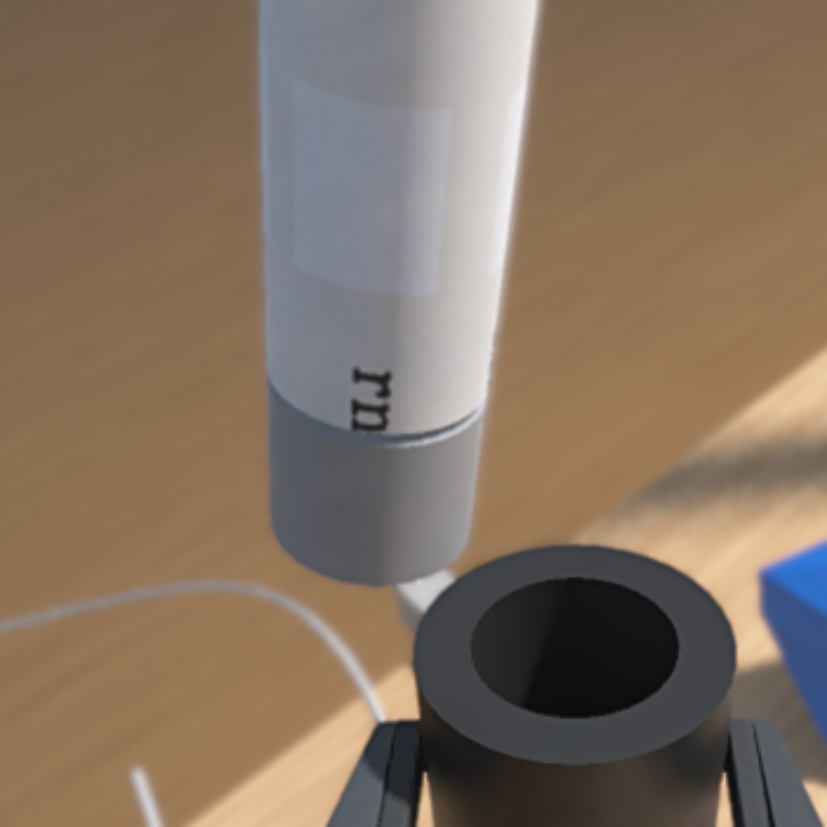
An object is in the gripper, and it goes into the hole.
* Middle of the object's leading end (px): (370, 529)
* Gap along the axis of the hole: 0.0154 m
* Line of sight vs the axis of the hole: 48°
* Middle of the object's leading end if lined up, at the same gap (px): (574, 502)
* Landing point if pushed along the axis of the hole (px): (391, 671)
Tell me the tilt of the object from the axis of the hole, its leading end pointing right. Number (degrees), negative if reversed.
-9
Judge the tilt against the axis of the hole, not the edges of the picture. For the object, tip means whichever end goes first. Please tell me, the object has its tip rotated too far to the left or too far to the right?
Too far to the left.
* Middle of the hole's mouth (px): (574, 643)
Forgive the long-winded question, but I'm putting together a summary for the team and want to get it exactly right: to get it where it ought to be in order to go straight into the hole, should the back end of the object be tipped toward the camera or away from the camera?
Away
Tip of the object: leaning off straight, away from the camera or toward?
Away
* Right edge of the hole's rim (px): (678, 637)
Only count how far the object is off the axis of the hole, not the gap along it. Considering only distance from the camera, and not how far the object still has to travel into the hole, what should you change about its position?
Move it farther from the camera
